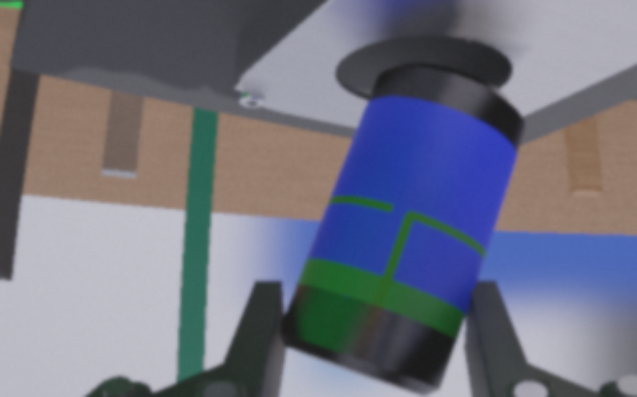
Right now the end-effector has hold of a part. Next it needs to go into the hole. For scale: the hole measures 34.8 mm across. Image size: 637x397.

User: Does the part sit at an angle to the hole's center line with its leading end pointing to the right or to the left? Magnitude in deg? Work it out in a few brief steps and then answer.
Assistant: Leading end at (453, 97)
50 mm back along its center line: (364, 345)
If it were straight, that would be at (460, 361)
The difference has a component of 95.7 px to the left
At about 5.69 px/mm, that's 95.7 / 5.69 = 16.8 mm
Its back end leans asin(16.8 / 50) = 20° that way, so its leading end points to the right
=> 20° right
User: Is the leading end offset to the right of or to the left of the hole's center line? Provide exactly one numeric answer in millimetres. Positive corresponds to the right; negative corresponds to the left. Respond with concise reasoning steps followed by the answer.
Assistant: Leading end at (453, 97), hole at (424, 75)
Gap along the axis ≈ 4.6 mm
Pushed straight in, it lands at (452, 76)
Its miss has a component of 28.0 px to the right
Scale that way ≈ 5.12 px/mm
Offset = 28.0 / 5.12 = 5.5 mm
=> 5.5
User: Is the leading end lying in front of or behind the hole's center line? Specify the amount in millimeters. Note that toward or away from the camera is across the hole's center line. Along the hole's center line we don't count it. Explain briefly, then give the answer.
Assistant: Leading end at (453, 97), hole at (424, 75)
Gap along the axis ≈ 4.6 mm
Pushed straight in, it lands at (452, 76)
Its miss has a component of 1.7 px away from the viewer
Scale that way ≈ 2.06 px/mm
Offset = 1.7 / 2.06 = 0.8 mm
=> 0.8 mm behind
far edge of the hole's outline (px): (426, 107)
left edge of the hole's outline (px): (335, 78)
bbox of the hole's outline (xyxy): [335, 35, 513, 107]
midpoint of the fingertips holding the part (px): (375, 317)
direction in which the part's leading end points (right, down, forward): [0.34, -0.87, 0.35]
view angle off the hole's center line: 66°
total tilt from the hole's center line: 20°
